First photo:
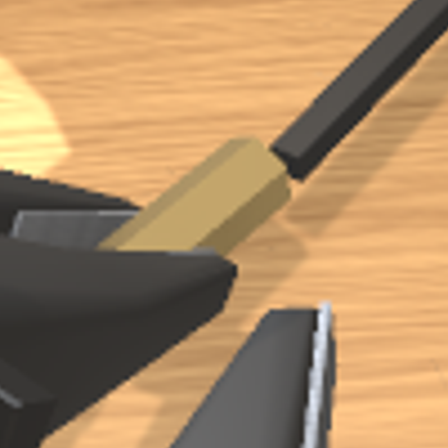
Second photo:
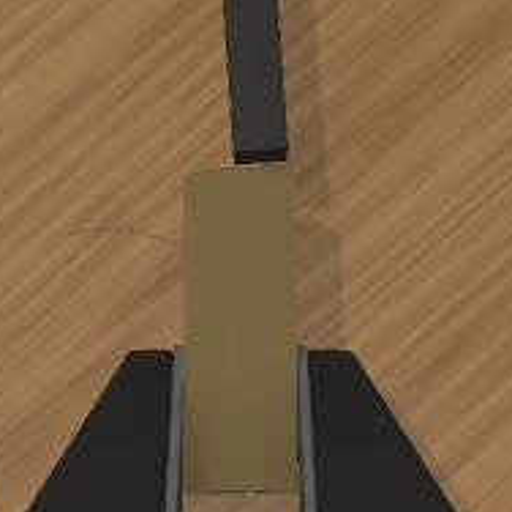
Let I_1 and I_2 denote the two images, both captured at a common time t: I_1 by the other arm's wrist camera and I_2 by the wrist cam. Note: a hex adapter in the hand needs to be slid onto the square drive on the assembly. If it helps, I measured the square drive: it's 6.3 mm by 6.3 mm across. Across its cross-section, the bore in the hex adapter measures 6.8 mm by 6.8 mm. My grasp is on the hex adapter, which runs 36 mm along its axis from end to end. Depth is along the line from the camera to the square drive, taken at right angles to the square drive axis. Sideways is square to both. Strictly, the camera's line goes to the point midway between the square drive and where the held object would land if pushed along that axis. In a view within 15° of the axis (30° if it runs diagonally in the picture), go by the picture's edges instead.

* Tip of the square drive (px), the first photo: (285, 164)
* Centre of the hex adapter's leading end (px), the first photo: (262, 167)
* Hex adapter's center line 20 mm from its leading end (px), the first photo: (181, 235)
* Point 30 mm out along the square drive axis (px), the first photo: (173, 279)
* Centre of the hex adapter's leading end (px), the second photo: (240, 182)
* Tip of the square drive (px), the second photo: (260, 156)
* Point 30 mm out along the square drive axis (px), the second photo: (278, 411)
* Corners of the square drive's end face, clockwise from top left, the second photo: (233, 151), (288, 147), (286, 161), (233, 164)
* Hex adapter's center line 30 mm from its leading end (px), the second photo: (240, 439)
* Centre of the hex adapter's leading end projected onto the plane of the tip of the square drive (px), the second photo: (239, 156)
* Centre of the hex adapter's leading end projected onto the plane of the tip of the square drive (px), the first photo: (273, 156)

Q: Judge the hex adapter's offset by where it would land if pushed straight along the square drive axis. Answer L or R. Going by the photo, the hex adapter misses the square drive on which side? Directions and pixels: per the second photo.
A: L

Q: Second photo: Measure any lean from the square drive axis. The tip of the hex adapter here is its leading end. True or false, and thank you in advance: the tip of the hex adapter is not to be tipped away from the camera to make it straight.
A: True

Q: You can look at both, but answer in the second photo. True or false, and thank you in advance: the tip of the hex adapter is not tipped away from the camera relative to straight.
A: False

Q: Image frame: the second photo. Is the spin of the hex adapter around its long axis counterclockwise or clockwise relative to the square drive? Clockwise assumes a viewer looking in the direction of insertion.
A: Clockwise

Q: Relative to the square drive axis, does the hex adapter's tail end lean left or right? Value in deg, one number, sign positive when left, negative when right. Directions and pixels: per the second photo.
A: 4

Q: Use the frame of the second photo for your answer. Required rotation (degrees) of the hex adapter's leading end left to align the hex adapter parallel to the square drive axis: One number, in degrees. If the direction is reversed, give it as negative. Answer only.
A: 4
